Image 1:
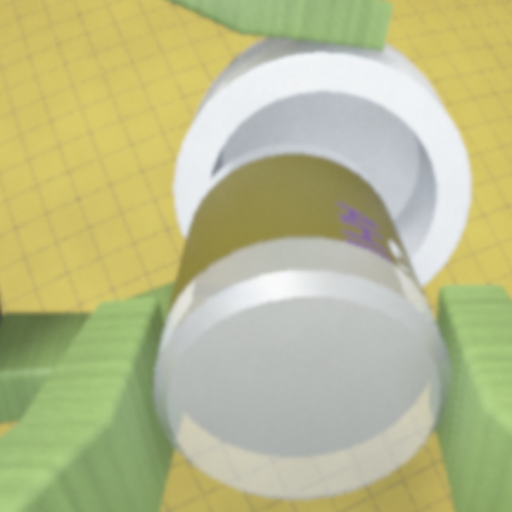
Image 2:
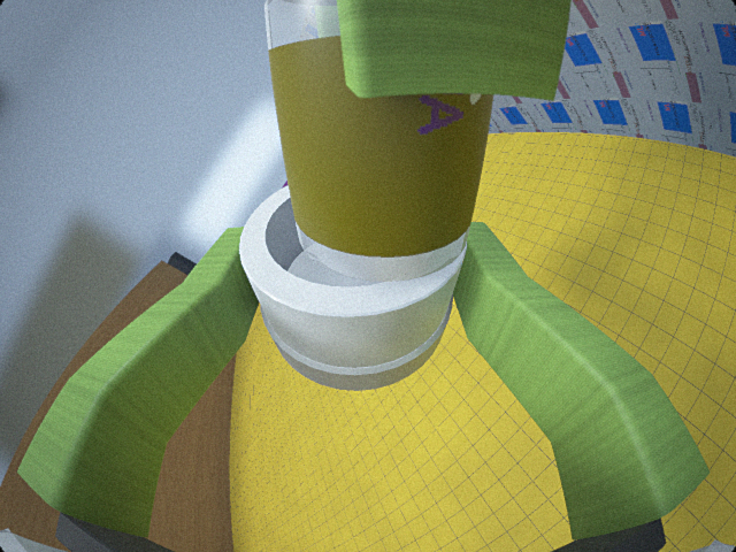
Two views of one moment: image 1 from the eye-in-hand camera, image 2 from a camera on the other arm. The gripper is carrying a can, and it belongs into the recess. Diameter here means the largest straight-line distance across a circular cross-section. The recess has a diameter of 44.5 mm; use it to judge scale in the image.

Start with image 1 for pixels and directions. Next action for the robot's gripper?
Tilt the can's rear end 4° left, pivoting on its leading end. Move the can 6 mm right and 7 mm towards the camera. Then guide it straight in.
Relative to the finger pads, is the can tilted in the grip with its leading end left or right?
left
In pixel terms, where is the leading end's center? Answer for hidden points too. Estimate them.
[289, 234]
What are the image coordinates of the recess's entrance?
[323, 201]
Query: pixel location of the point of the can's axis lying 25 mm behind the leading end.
[295, 302]
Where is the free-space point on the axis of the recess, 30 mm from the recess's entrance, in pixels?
[327, 279]
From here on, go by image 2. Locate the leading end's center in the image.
[383, 228]
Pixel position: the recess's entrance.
[352, 219]
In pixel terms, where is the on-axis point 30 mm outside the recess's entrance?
[346, 100]
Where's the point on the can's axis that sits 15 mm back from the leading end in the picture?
[383, 169]
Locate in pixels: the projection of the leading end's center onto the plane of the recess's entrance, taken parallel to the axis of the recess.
[382, 232]
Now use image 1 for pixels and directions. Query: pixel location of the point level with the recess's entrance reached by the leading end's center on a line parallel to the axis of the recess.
[290, 231]
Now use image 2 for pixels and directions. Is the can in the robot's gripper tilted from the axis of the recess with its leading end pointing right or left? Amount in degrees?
right, 1°
